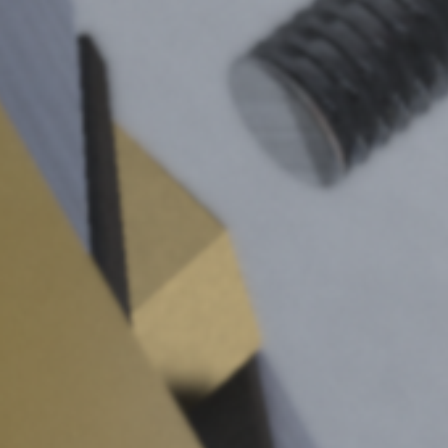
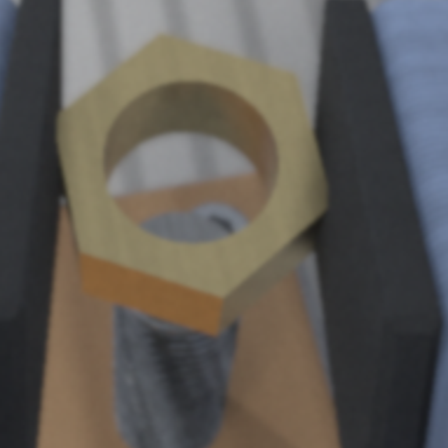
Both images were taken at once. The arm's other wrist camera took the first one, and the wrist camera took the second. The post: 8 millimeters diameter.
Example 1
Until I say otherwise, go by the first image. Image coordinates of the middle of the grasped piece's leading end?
(151, 228)
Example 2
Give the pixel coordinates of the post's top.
(279, 127)
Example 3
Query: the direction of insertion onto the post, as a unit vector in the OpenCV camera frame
[0.78, -0.59, 0.20]
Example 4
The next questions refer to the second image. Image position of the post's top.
(180, 269)
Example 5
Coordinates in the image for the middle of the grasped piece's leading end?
(185, 208)
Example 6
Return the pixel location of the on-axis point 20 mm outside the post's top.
(195, 96)
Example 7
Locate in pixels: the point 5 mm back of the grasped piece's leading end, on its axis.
(189, 173)
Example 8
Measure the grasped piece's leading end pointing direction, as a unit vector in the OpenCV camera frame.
[0.01, 0.42, 0.91]
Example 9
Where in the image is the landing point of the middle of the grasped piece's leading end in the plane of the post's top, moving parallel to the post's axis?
(180, 269)
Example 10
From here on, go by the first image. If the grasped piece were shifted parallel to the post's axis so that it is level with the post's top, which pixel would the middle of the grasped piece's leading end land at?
(279, 127)
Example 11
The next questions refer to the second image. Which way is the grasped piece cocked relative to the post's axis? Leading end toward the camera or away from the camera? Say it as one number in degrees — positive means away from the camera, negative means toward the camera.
+5
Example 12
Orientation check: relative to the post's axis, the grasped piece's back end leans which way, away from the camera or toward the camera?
Toward
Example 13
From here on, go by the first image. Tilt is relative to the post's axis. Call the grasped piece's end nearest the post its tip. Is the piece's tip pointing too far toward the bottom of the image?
No
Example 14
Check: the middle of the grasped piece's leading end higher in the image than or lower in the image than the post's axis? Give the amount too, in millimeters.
0.0 mm
